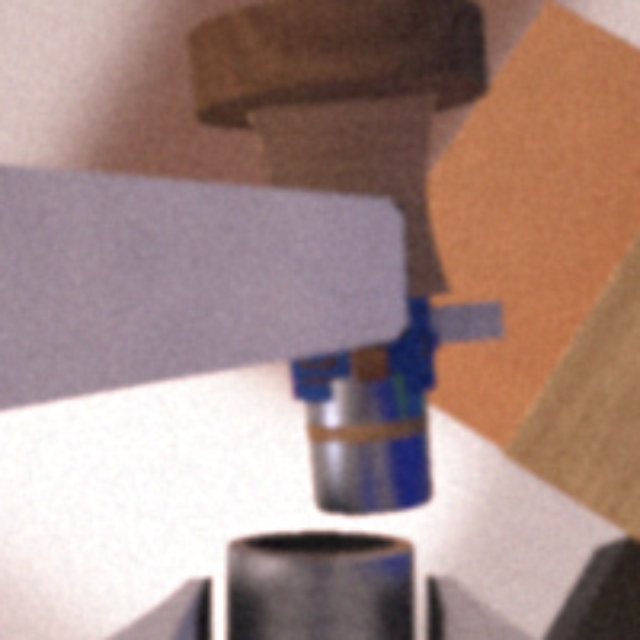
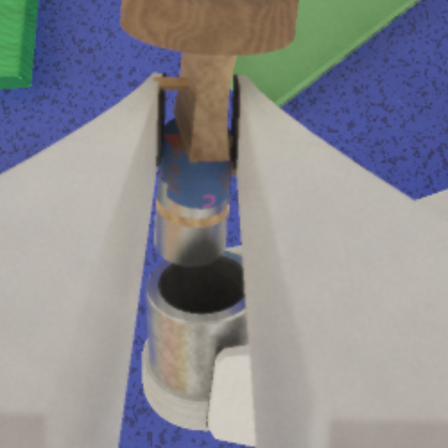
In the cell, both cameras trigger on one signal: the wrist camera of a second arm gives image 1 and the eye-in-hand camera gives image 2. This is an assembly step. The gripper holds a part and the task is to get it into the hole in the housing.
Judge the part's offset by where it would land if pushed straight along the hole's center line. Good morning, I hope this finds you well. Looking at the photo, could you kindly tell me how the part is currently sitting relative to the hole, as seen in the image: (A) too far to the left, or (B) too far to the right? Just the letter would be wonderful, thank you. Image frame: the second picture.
A
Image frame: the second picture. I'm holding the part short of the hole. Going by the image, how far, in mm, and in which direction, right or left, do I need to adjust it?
3.3 mm, right
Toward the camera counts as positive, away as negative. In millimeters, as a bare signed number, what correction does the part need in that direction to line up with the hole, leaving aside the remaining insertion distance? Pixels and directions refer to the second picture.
7.4
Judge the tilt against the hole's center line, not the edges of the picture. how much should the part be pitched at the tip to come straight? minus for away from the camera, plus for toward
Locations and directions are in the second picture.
+4°
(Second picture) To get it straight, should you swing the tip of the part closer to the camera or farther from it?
closer
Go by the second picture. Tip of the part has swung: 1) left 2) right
1
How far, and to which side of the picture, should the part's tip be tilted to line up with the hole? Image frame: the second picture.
6° to the right
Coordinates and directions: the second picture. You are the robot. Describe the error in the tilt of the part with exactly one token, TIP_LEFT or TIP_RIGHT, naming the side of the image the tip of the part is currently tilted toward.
TIP_LEFT
